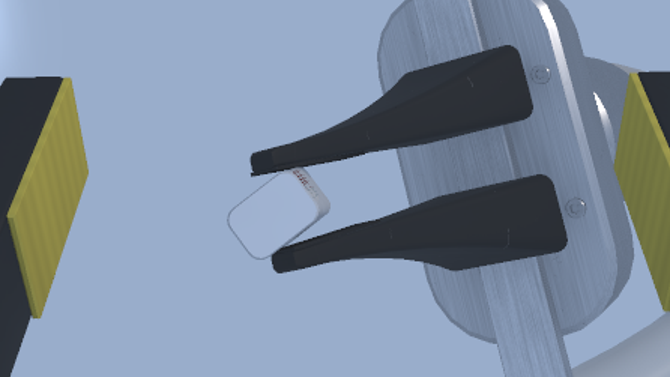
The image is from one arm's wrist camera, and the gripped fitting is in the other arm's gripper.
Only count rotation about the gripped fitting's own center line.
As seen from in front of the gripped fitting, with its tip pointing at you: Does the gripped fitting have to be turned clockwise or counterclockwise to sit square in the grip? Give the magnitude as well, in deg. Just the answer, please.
24.6° clockwise
